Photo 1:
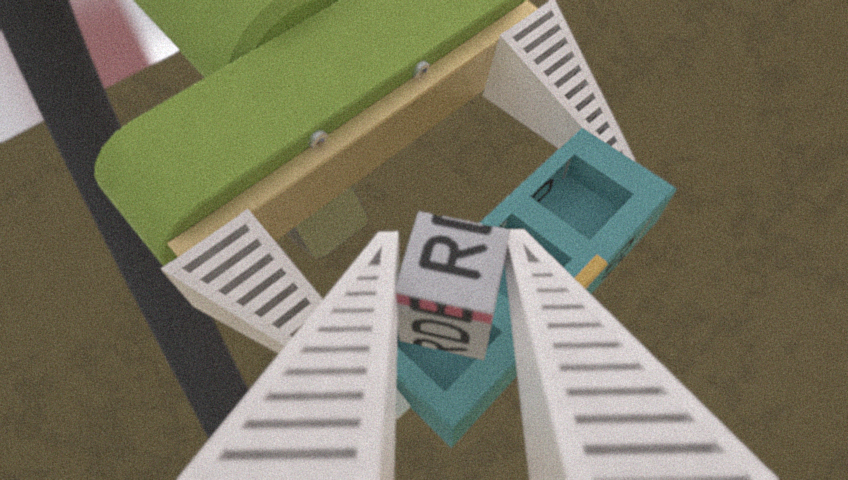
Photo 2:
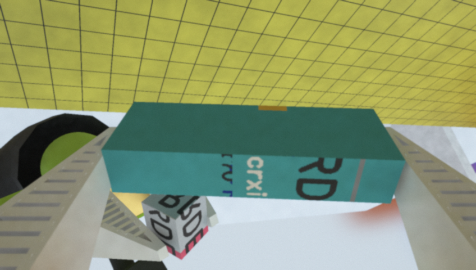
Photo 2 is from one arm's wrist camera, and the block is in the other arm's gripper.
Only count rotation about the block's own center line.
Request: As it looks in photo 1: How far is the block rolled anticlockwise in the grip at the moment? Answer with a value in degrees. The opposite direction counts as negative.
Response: -15
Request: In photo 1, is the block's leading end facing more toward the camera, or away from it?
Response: away
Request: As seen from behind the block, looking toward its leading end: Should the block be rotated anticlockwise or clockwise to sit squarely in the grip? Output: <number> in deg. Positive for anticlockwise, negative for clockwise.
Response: 15
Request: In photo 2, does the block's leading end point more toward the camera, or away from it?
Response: toward
